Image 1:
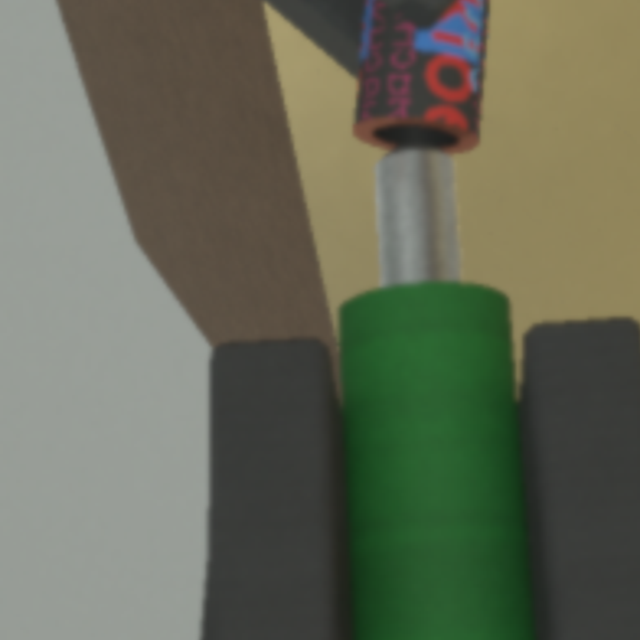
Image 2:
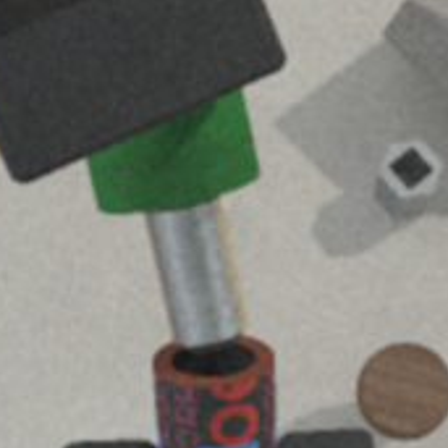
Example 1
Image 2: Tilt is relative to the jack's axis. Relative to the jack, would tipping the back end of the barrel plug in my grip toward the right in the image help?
Yes
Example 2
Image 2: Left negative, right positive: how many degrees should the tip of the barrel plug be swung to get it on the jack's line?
-9°
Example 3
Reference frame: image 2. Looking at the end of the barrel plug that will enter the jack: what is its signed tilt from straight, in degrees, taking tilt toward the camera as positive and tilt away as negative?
7°
